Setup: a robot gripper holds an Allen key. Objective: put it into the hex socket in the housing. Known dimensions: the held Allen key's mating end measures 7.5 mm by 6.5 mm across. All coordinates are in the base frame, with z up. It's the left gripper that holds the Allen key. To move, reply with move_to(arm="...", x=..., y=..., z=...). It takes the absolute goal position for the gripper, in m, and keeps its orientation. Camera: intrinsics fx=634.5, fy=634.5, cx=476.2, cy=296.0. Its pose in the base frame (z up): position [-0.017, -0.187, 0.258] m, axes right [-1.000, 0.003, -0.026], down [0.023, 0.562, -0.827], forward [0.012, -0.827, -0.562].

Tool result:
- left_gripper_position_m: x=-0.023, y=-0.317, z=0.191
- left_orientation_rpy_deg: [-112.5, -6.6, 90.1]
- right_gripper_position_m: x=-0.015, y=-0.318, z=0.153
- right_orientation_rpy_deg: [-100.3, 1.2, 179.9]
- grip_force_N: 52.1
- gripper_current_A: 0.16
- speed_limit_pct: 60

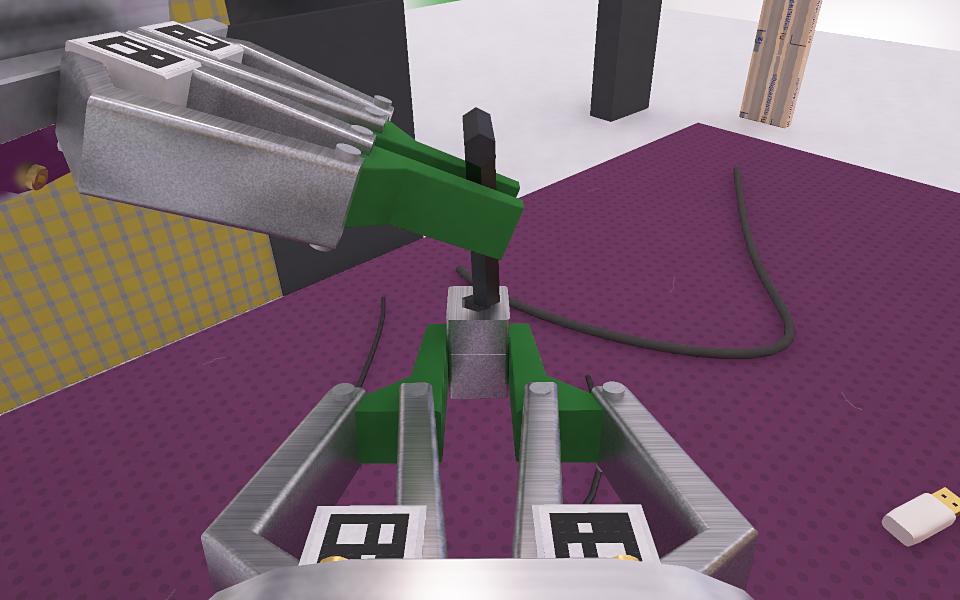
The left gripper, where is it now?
x=-0.023, y=-0.317, z=0.191
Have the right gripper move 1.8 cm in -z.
move_to(arm="right", x=-0.015, y=-0.318, z=0.135)
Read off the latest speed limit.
60%
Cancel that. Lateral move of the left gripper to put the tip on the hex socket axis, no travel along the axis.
move_to(arm="left", x=-0.021, y=-0.317, z=0.191)
